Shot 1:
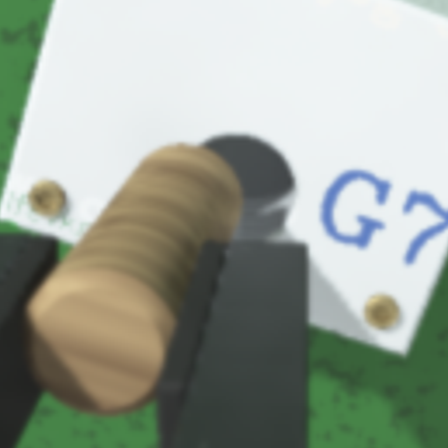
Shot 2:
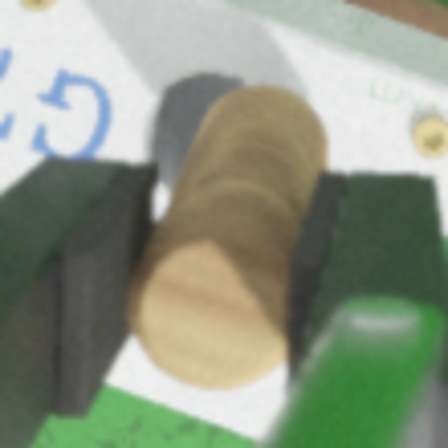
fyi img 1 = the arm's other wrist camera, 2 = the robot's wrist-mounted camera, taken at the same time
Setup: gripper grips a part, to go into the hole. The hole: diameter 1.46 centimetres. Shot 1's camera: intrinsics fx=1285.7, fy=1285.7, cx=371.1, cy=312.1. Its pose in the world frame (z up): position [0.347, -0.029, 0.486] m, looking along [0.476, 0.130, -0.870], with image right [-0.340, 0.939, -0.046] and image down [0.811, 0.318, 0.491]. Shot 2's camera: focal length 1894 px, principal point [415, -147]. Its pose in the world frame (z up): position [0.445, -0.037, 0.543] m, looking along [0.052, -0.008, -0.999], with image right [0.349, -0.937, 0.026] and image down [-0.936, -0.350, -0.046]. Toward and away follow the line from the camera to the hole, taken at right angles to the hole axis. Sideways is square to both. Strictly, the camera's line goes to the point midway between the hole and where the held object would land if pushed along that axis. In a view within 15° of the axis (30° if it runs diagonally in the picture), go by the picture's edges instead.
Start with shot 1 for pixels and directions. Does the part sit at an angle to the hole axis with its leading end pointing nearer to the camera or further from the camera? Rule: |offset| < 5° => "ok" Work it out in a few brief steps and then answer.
If it were straight, the part would be seen about 20° from end-on
It's seen about 18° from end-on
Its rear end leans 20 - 18 = 2° nearer to the camera, so its leading end points further from the camera
Answer: ok

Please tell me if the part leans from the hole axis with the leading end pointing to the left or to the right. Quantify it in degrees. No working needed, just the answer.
right, 2°
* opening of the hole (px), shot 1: [239, 191]
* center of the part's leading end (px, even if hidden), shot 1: [186, 196]
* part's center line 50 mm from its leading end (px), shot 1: [100, 345]
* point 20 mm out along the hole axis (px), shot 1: [221, 245]
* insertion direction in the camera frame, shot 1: [0.01, -0.39, 0.92]
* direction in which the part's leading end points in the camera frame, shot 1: [0.02, -0.35, 0.94]
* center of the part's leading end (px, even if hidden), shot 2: [264, 146]
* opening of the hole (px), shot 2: [207, 140]
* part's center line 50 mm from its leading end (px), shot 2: [215, 308]
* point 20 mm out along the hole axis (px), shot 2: [182, 184]
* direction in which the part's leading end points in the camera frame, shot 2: [0.00, -0.11, 0.99]
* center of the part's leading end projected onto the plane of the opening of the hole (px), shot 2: [266, 142]
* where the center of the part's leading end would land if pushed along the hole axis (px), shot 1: [189, 190]
